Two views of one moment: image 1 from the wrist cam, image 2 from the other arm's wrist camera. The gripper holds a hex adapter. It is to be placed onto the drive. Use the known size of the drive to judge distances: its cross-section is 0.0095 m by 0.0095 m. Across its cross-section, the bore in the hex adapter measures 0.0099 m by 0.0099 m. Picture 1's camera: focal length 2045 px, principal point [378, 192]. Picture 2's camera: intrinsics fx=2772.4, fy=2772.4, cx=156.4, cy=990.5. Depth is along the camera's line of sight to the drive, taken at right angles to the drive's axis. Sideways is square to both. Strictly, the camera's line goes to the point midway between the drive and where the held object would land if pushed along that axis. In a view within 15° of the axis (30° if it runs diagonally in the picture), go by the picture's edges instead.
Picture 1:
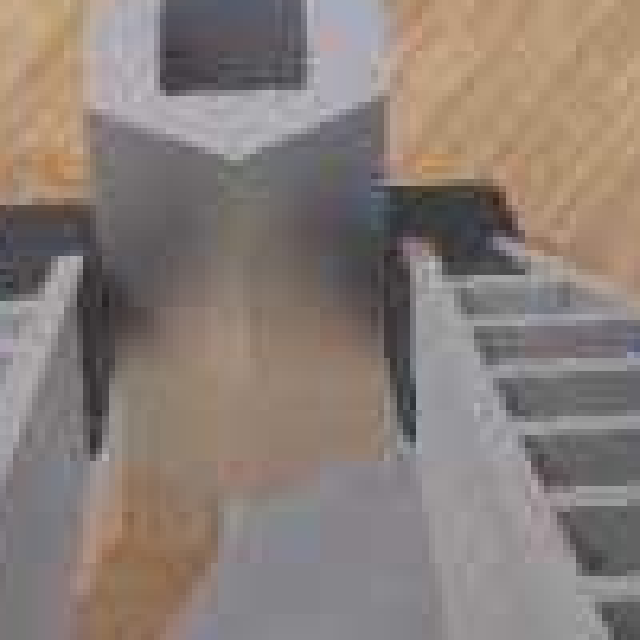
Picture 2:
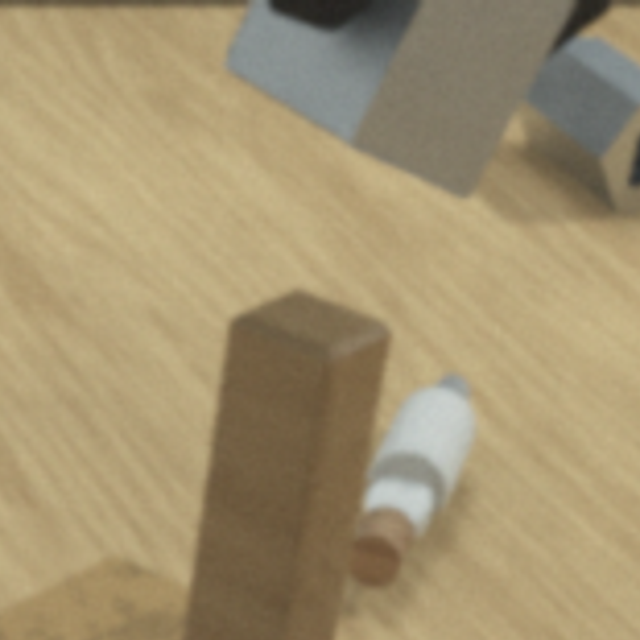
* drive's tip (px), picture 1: [169, 494]
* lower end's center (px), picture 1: [252, 395]
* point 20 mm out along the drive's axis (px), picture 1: [241, 377]
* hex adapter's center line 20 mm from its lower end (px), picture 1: [242, 214]
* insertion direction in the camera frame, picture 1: [-0.35, 0.56, 0.75]
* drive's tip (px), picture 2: [312, 317]
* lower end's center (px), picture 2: [344, 126]
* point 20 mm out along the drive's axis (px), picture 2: [356, 55]
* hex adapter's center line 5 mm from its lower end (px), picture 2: [377, 61]
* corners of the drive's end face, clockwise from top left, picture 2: [240, 313], [297, 288], [384, 321], [328, 348]
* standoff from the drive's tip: 15.6 mm
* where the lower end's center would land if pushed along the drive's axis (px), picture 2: [310, 330]
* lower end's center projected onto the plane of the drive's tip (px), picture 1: [195, 484]

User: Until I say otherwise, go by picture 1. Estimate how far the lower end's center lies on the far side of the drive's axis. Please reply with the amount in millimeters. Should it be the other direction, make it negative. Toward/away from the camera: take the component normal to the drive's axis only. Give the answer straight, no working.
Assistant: 2.2

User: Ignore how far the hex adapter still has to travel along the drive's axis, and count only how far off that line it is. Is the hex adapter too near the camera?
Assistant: No

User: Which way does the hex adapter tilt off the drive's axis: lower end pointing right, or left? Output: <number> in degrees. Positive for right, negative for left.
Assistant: 22

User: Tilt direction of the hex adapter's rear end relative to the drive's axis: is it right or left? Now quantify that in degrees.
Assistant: 22° left

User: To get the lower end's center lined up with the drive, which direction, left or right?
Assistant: left

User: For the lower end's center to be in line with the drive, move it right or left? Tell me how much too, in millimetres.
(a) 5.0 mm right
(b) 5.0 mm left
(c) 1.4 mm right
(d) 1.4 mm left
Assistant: d

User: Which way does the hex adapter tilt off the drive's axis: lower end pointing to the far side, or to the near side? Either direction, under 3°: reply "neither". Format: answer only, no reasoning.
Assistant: neither

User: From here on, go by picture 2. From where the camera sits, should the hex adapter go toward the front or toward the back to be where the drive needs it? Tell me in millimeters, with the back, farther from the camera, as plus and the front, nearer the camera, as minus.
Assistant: +2.6 mm

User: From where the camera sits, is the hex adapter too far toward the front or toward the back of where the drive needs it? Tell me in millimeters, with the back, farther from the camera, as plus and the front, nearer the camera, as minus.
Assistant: -2.6 mm
